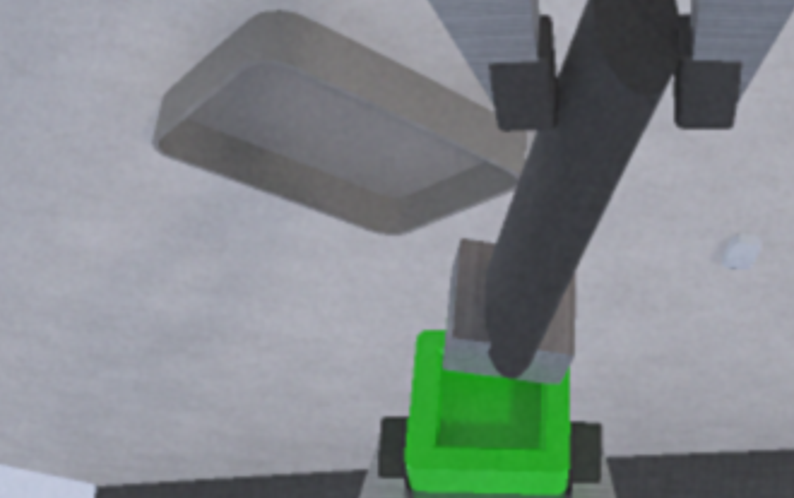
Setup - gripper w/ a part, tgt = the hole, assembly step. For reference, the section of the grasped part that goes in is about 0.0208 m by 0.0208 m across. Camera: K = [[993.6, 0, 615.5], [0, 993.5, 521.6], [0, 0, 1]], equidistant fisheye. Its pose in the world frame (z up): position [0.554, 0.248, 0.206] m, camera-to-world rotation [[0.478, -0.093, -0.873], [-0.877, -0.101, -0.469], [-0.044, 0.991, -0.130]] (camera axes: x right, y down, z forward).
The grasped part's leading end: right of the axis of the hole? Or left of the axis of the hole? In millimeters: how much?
2.3 mm right
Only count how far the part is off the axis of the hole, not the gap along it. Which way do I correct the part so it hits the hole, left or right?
left
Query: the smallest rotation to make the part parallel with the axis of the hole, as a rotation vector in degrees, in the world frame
[3, 1, 12]
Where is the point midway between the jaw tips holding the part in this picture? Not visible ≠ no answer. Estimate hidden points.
[615, 106]
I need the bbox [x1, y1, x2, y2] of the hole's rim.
[434, 352, 543, 446]
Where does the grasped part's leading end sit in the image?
[501, 334]
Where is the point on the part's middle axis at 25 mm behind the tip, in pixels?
[534, 253]
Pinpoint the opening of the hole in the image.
[489, 398]
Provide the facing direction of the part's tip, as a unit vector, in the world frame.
[-0.95, -0.18, 0.25]
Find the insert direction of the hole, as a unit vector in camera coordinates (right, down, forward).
[-0.10, 0.38, 0.92]
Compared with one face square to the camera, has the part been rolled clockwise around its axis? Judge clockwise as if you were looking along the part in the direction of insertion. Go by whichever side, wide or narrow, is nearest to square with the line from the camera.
no
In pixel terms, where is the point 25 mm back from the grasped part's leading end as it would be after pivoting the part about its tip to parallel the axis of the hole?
[501, 249]
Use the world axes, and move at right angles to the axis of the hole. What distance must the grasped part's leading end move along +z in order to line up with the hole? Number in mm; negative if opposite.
0.1
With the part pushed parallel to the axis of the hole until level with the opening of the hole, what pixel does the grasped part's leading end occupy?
[501, 398]
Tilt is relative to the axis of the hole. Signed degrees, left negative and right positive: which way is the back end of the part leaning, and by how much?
+12°
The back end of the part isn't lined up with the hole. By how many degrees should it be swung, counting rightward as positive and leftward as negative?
-12°
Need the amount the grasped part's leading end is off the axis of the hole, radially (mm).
2.3
